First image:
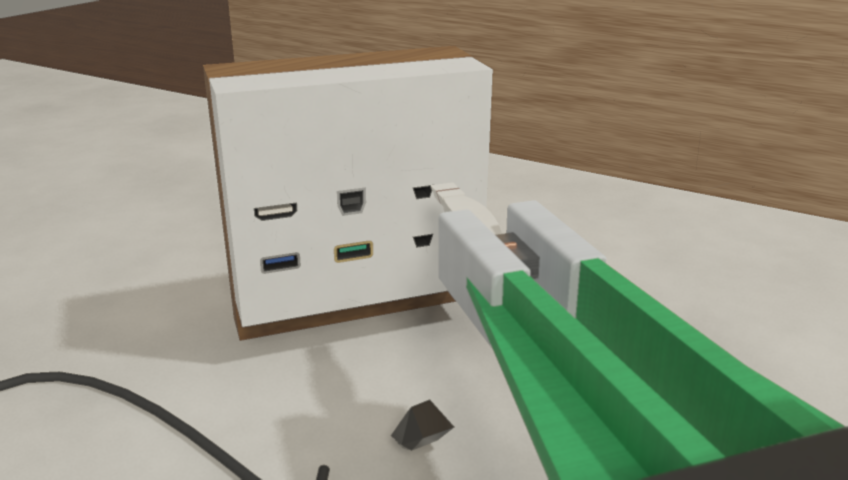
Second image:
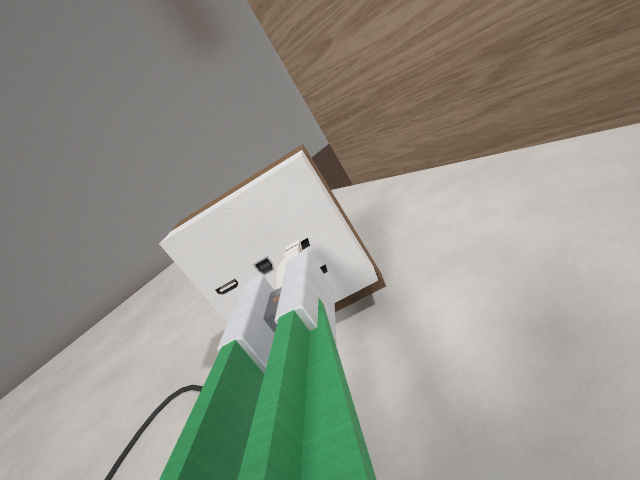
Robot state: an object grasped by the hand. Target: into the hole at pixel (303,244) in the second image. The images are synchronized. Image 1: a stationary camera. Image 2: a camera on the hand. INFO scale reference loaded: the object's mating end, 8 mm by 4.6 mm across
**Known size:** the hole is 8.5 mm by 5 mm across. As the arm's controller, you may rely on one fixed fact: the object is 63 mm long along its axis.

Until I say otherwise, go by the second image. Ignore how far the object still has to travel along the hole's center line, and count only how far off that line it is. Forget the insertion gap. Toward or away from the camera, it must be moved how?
Away from the camera
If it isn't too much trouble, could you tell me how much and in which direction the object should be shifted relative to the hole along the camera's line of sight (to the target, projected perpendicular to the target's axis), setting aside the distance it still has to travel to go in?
6.6 mm away from the camera
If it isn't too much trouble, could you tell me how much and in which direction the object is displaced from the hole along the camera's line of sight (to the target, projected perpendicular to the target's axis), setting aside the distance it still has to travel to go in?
6.6 mm toward the camera
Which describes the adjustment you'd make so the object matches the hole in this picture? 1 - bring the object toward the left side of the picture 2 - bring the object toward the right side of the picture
2
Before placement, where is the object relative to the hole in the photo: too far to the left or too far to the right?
It's too far to the left.
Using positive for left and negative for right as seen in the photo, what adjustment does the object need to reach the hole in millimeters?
-4.4 mm
